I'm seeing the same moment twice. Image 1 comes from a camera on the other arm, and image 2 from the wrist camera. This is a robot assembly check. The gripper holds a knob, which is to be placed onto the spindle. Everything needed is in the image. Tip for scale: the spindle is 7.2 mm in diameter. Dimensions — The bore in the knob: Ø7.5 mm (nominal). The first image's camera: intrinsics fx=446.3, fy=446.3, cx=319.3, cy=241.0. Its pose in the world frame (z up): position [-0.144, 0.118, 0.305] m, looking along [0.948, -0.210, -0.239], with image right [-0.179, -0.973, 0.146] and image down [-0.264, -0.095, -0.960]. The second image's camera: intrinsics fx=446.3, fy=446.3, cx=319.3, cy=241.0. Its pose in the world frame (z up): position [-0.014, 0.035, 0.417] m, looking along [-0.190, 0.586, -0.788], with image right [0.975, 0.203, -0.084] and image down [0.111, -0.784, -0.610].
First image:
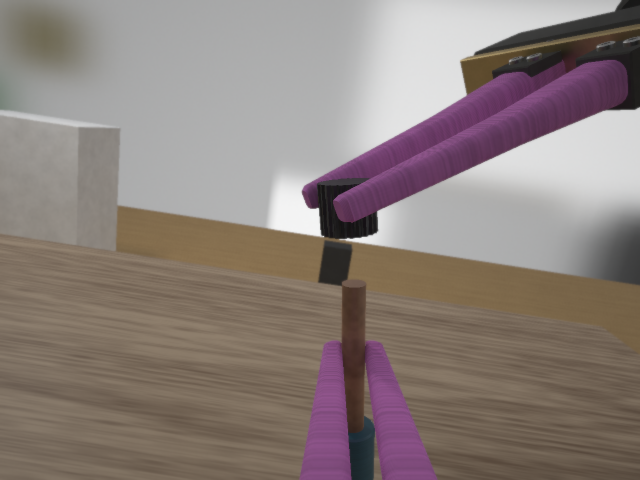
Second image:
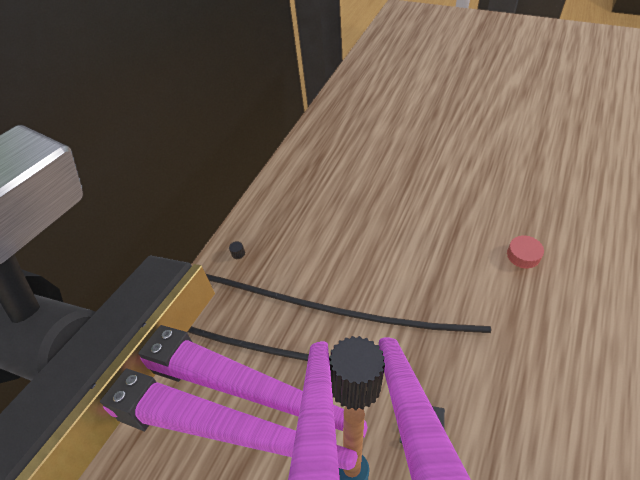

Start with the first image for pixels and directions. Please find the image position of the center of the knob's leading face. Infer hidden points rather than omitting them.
(349, 232)
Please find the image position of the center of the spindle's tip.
(354, 283)
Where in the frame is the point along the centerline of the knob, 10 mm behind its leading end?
(347, 197)
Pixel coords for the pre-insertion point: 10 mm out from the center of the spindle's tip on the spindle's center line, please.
(354, 250)
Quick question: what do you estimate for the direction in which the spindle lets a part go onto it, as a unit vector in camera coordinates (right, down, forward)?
[0.01, 0.97, 0.25]
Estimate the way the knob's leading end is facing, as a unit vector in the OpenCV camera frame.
[0.07, 0.97, 0.24]
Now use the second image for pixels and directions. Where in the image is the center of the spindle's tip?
(354, 413)
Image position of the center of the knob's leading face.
(354, 385)
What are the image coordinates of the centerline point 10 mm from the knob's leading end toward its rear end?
(356, 367)
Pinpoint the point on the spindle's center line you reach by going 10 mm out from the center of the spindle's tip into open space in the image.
(354, 399)
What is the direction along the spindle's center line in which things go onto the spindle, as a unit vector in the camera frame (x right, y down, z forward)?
[0.03, 0.72, 0.69]
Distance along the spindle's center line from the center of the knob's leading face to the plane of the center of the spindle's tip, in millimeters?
16 mm
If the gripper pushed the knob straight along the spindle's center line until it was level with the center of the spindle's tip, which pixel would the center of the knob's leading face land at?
(353, 409)
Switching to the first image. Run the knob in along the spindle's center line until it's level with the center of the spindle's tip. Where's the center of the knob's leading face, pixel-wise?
(348, 284)
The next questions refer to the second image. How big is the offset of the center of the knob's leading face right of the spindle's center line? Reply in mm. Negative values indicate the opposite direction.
0
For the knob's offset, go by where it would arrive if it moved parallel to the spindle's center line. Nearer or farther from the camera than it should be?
farther
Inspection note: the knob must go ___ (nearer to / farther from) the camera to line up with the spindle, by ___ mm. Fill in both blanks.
Nearer to, 2 mm
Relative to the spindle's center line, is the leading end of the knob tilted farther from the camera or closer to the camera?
closer
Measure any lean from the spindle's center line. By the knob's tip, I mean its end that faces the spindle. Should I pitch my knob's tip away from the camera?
Yes.
